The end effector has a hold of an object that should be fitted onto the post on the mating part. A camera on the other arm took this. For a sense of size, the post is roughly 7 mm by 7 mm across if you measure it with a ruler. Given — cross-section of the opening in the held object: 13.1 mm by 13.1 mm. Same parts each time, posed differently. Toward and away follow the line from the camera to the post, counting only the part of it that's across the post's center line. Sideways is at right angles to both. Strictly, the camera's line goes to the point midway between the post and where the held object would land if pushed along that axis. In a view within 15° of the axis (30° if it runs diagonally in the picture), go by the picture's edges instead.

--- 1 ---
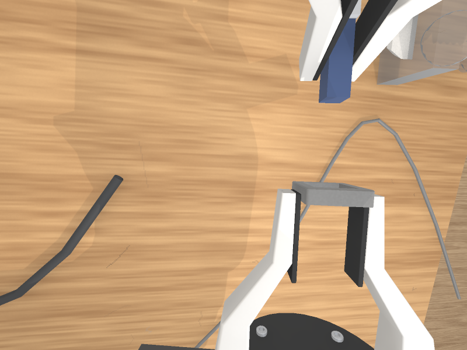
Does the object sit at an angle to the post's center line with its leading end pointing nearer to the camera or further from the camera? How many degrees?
0°

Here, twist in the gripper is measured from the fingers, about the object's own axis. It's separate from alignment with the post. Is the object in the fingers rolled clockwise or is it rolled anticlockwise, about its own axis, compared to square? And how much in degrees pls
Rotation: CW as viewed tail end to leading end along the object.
0°

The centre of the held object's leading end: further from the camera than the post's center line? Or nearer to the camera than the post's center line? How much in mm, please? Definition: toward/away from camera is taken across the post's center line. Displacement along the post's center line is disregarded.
0.0 mm

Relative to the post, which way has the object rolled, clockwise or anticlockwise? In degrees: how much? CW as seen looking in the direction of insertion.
0°
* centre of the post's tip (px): (333, 100)
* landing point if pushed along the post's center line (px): (333, 100)
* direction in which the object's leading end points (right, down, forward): [0.03, -1.00, -0.08]

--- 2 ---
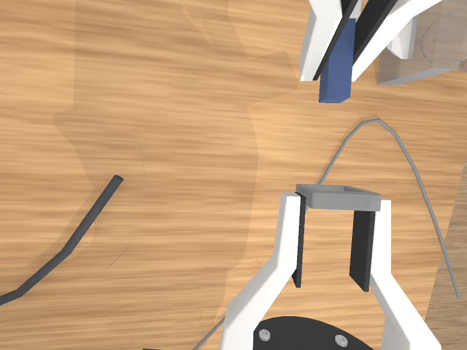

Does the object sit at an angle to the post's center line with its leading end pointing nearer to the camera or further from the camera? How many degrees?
0°

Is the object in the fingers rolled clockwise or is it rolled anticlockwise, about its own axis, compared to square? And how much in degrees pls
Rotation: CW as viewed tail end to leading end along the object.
0°

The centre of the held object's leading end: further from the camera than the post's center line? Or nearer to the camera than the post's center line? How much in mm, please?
nearer, 0.7 mm

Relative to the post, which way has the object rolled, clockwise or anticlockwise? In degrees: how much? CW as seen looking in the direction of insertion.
0°
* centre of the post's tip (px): (333, 100)
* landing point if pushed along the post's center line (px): (339, 99)
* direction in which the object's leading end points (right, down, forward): [0.03, -1.00, -0.08]

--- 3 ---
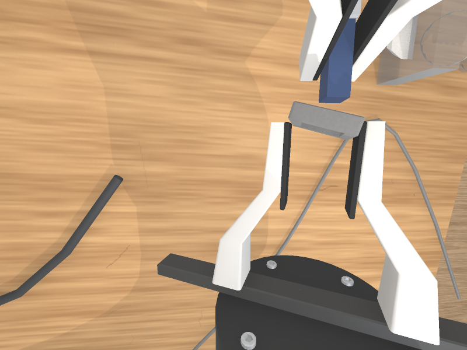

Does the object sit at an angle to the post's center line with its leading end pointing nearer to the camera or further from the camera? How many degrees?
nearer, 1°

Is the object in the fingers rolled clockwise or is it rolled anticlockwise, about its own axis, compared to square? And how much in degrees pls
0°

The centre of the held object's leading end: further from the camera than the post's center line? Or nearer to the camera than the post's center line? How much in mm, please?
nearer, 2.4 mm

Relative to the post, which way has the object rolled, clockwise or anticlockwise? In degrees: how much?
anticlockwise, 17°
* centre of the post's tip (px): (333, 100)
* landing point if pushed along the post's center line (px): (326, 98)
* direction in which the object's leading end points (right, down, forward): [0.28, -0.94, -0.19]

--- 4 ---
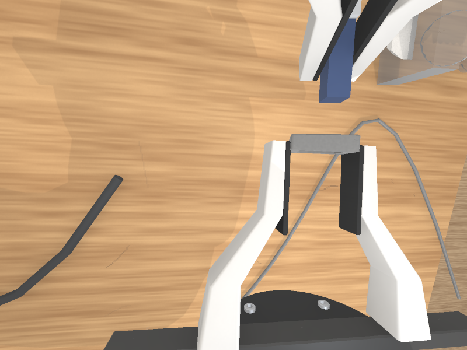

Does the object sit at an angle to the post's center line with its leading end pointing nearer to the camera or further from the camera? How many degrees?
further, 1°

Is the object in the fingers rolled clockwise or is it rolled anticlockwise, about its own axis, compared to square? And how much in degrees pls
anticlockwise, 20°

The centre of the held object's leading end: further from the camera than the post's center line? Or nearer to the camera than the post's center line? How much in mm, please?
further, 1.7 mm

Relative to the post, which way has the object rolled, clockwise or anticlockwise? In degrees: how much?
anticlockwise, 10°
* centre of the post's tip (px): (333, 100)
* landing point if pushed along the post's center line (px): (321, 102)
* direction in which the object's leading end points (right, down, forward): [0.05, -1.00, -0.07]

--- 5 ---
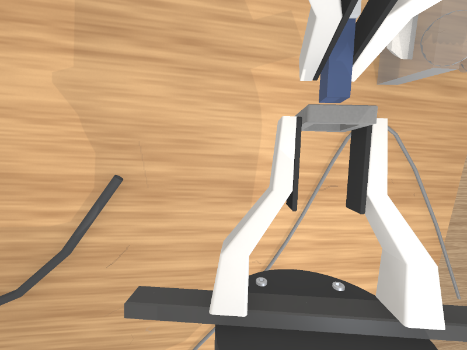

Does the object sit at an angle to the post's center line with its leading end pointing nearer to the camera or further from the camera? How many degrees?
0°

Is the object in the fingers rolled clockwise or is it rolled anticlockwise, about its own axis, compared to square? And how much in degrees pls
0°

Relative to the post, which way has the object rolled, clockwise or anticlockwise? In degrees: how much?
0°
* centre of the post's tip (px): (333, 100)
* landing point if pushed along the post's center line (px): (330, 100)
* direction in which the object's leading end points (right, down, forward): [0.03, -1.00, -0.08]

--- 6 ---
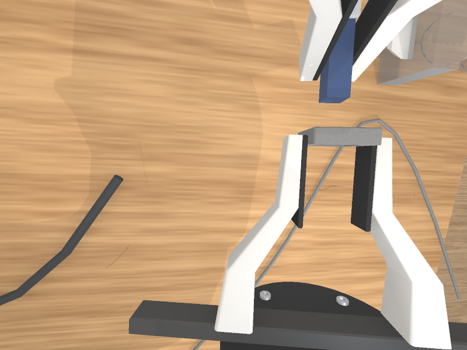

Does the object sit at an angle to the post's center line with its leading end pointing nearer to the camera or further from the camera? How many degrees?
nearer, 2°

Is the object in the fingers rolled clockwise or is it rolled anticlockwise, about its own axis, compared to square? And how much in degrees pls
0°

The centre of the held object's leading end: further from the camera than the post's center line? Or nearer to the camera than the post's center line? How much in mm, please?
further, 1.3 mm

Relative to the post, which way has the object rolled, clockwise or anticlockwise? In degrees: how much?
0°
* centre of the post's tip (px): (333, 100)
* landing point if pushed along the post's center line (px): (336, 101)
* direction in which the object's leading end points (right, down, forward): [0.02, -0.99, -0.11]

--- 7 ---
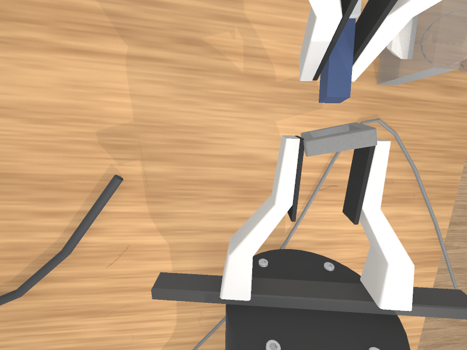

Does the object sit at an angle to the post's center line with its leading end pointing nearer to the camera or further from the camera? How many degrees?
nearer, 16°

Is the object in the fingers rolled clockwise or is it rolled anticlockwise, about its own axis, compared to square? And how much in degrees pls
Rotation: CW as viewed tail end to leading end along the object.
anticlockwise, 11°

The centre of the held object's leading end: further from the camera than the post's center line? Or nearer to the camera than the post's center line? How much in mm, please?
further, 1.4 mm

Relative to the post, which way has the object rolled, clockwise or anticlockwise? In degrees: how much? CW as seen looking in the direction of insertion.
anticlockwise, 12°
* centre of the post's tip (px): (333, 100)
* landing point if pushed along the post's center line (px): (334, 101)
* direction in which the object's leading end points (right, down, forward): [-0.23, -0.94, -0.26]

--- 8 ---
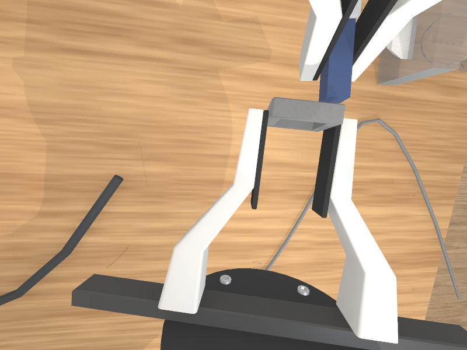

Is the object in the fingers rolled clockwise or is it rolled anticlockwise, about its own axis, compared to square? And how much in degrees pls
0°

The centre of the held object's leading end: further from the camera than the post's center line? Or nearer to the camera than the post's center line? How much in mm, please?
nearer, 6.9 mm

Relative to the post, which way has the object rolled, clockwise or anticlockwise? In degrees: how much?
0°
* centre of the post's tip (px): (333, 100)
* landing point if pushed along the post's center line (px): (300, 96)
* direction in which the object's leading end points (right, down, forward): [0.11, -0.99, -0.09]
